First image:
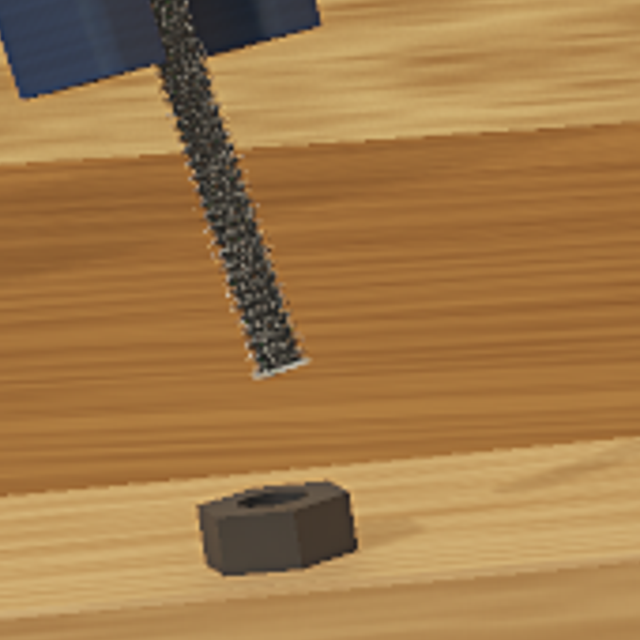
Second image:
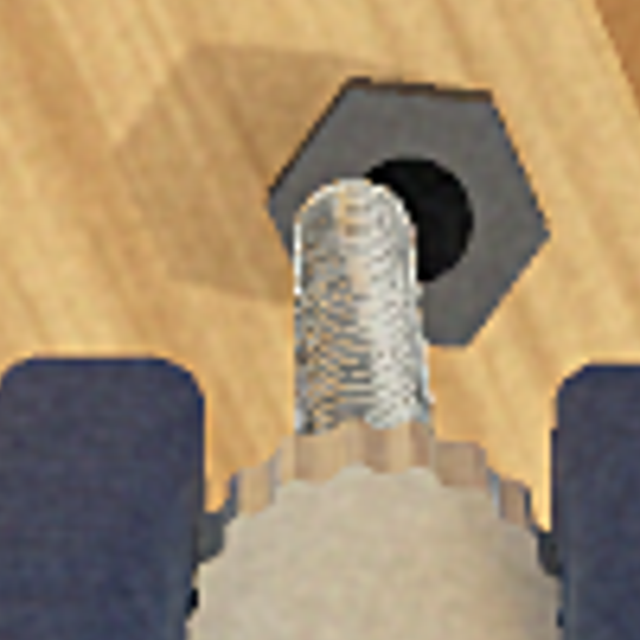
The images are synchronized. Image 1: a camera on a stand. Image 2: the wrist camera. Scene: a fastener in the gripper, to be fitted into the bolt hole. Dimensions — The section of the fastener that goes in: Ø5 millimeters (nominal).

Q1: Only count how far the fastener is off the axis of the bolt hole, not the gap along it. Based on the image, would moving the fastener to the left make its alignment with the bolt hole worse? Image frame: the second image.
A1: Yes
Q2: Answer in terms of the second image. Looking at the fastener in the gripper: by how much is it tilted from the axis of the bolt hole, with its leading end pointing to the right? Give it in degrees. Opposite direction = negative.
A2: -1
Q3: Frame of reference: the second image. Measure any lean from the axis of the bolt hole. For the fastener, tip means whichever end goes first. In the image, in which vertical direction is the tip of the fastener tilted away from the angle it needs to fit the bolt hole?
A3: Up
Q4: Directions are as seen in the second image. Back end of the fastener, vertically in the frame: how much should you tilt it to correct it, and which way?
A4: 12°, up
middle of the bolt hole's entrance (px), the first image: [272, 498]
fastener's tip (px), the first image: [282, 371]
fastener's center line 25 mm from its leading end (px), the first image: [181, 68]
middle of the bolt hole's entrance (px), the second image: [408, 221]
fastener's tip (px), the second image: [352, 235]
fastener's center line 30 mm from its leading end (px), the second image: [371, 563]
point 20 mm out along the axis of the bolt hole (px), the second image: [417, 302]
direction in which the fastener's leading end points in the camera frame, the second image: [-0.03, -0.45, 0.89]
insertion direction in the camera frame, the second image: [-0.01, -0.26, 0.97]
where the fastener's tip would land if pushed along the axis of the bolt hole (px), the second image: [352, 200]
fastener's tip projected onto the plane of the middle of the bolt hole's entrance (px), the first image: [301, 491]
